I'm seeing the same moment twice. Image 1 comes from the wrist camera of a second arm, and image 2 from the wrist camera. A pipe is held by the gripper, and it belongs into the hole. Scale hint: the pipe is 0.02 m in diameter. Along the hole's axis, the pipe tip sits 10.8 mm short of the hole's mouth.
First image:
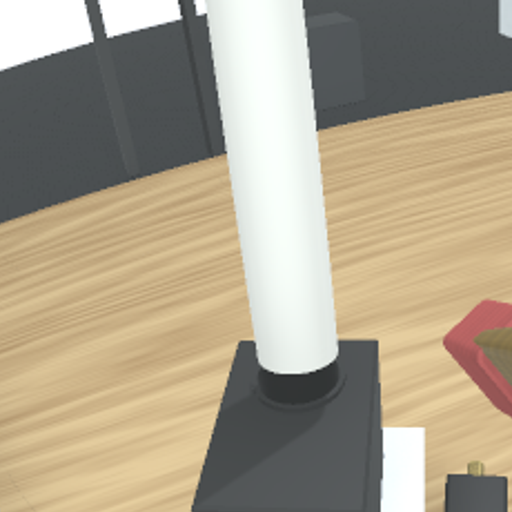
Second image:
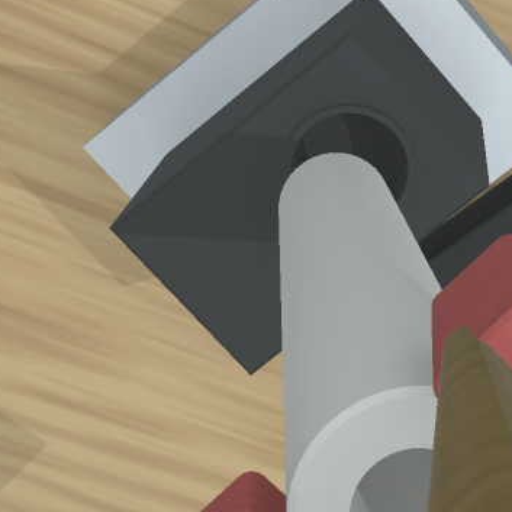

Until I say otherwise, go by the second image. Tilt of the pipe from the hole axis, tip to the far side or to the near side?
far side
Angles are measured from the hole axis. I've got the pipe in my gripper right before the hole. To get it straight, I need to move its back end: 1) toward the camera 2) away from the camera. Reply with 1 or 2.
2
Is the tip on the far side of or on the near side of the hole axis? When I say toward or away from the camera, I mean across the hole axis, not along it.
far side
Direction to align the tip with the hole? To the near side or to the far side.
near side
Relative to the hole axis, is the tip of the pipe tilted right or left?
left
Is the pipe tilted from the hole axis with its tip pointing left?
yes
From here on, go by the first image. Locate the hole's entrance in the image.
(298, 375)
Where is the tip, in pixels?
(298, 353)
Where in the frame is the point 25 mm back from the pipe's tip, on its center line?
(286, 259)
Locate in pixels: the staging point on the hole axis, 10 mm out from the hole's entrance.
(293, 346)
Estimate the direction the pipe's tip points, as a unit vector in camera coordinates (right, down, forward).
[0.11, 0.85, 0.51]
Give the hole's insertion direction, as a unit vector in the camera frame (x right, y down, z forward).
[0.12, 0.74, 0.67]
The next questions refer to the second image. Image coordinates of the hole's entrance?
(350, 169)
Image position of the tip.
(335, 207)
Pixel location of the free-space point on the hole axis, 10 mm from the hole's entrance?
(345, 186)
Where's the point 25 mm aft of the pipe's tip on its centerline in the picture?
(343, 238)
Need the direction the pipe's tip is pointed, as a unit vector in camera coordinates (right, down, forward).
[-0.18, -0.09, 0.98]
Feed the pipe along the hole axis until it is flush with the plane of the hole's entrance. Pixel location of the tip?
(340, 188)
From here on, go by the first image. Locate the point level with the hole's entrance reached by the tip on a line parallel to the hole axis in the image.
(302, 385)
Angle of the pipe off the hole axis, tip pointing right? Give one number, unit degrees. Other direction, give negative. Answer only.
-1.5
